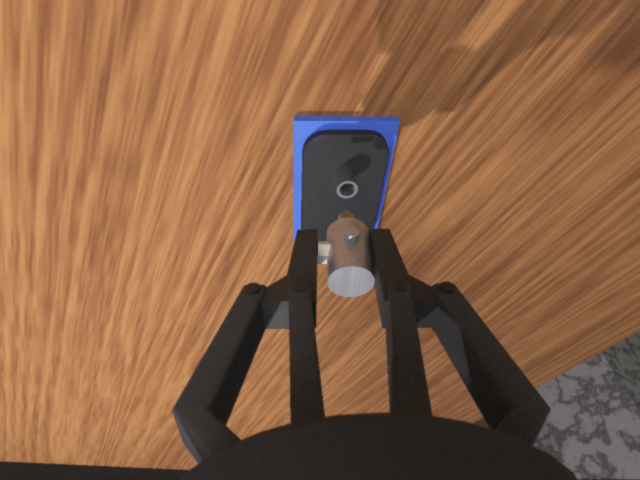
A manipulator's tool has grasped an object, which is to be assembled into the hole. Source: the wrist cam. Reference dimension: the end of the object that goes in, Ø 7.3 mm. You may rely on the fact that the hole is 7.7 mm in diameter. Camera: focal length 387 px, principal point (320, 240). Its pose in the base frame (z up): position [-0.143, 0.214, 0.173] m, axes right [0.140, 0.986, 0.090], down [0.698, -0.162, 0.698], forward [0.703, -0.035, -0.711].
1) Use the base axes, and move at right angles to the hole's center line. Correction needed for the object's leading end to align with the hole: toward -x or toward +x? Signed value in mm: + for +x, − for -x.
0
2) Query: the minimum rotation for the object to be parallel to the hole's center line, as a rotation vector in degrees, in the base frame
[-5, 2, 0]
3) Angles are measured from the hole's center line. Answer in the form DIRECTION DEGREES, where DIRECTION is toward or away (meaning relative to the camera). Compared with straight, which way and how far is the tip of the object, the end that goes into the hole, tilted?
away 2
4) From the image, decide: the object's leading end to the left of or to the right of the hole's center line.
left
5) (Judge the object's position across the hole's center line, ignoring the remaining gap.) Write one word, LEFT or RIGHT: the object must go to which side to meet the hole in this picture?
RIGHT
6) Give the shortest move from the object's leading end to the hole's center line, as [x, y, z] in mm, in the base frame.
[0.4, 3.2, 0.0]
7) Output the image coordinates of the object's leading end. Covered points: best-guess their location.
(346, 215)
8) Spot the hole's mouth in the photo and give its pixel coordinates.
(347, 189)
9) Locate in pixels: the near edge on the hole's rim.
(345, 183)
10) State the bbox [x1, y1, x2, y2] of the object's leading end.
[340, 210, 351, 219]
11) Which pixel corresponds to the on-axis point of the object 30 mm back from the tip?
(349, 264)
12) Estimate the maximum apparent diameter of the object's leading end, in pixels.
12 px
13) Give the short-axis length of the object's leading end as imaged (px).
9 px
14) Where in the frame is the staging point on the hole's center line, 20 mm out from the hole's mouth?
(353, 216)
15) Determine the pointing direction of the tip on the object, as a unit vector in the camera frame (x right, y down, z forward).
[0.00, -0.69, 0.73]
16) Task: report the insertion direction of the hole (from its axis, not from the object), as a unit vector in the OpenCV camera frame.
[-0.09, -0.70, 0.71]
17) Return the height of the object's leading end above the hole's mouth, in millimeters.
19 mm
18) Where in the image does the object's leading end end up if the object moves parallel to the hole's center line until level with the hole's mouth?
(340, 190)
